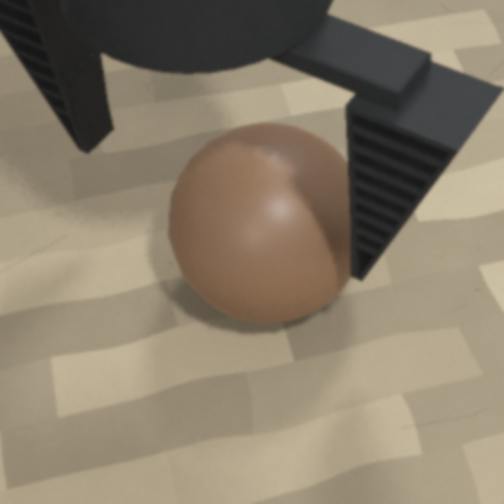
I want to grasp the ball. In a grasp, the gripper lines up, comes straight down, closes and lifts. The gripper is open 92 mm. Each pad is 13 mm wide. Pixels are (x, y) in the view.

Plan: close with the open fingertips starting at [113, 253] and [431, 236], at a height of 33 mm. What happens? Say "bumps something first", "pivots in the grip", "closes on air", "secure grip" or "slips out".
secure grip
